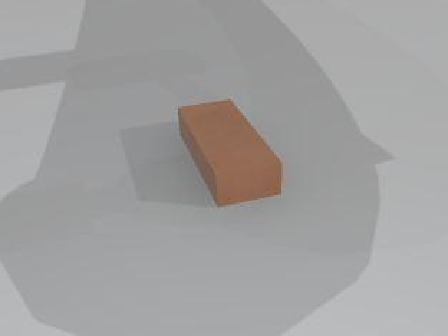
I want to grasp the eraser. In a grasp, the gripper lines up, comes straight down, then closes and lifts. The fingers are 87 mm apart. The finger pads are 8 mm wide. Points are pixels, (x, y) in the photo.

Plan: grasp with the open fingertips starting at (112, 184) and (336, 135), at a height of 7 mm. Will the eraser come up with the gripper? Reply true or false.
true
